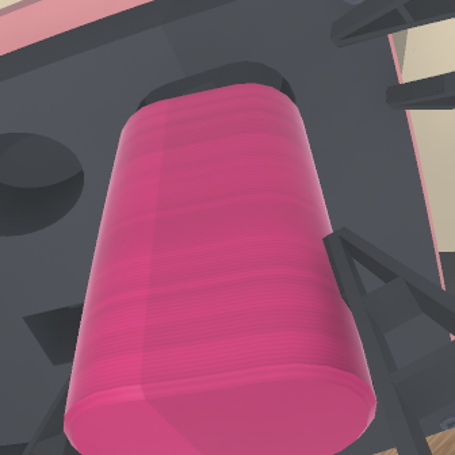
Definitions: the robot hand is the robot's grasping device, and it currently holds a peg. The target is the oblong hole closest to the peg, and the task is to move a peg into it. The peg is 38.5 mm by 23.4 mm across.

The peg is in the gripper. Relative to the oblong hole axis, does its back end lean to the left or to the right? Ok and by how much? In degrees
0°
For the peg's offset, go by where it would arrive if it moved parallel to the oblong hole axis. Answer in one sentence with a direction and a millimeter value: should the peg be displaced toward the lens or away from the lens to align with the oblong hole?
It should be displaced 4 mm away from the lens.
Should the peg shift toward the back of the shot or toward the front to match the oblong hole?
Toward the back
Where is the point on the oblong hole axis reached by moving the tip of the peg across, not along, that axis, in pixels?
(215, 155)
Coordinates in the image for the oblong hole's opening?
(214, 121)
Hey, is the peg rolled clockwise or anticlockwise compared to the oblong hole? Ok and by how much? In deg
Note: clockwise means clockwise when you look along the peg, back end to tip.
5° clockwise
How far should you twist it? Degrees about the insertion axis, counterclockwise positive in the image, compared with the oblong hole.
+5
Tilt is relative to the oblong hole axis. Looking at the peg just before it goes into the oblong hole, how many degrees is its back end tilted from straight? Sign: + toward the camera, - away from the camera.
-9°
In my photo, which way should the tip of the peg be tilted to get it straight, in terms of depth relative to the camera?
Away from the camera
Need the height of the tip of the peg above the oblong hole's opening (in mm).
19
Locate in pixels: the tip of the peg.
(211, 139)
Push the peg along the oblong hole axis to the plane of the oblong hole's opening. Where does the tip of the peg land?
(210, 107)
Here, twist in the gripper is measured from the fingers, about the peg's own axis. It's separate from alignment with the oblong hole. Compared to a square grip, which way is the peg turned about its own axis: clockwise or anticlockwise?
Clockwise
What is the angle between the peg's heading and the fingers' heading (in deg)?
12
